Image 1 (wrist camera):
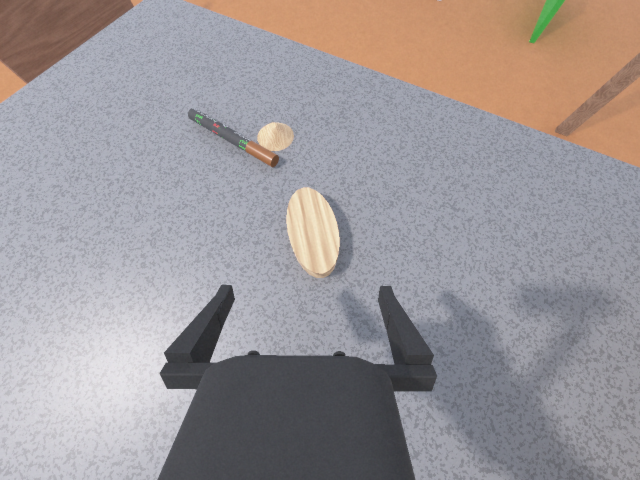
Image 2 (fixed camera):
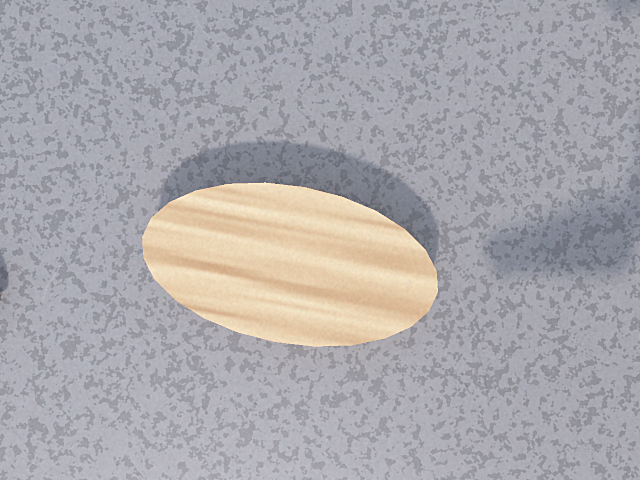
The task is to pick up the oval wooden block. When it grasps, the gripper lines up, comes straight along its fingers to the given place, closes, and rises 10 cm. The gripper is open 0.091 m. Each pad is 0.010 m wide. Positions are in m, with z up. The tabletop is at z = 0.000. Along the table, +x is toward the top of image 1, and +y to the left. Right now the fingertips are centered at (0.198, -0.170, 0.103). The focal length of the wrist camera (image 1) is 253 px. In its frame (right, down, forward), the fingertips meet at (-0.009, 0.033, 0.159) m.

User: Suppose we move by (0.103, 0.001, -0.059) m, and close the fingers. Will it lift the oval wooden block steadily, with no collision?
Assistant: No.

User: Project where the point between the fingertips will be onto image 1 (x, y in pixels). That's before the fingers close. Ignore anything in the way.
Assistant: (310, 198)

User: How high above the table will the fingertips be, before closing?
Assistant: 0.045 m

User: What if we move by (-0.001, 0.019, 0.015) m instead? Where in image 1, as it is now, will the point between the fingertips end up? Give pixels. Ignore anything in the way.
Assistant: (270, 290)

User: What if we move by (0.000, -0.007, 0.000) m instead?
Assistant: (316, 292)
